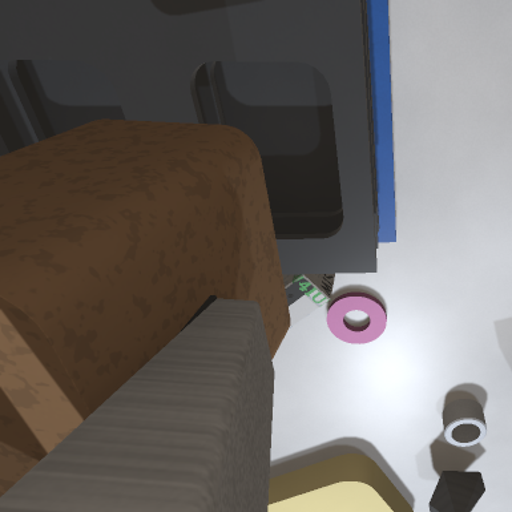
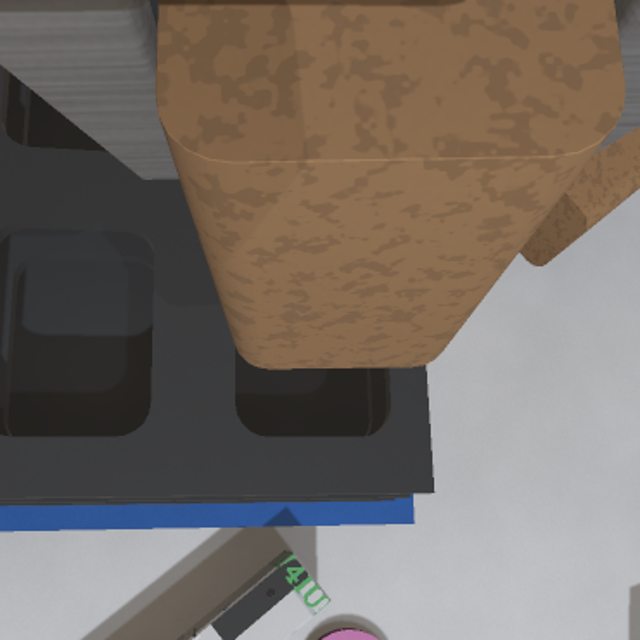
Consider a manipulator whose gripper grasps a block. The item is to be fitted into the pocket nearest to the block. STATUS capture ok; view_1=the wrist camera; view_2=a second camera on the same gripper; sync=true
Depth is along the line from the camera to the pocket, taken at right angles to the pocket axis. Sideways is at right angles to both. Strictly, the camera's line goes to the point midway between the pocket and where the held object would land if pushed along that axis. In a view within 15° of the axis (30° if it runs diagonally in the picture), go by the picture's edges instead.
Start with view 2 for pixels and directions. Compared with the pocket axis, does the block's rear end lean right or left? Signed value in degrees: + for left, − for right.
8
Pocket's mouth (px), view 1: (273, 160)
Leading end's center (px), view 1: (198, 242)
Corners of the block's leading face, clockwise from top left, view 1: (74, 117), (255, 126), (294, 338), (156, 329)
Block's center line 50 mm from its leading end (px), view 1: (22, 411)
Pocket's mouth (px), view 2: (312, 331)
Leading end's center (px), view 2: (337, 224)
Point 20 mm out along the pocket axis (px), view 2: (326, 303)
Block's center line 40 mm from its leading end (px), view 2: (359, 40)
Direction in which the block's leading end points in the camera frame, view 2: [0.01, 0.20, 0.98]
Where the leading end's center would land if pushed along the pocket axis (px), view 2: (293, 330)
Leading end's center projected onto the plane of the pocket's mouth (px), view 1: (257, 159)

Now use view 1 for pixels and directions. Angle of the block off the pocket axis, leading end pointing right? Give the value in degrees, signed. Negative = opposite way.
8

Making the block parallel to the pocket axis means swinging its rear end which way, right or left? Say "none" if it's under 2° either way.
Right
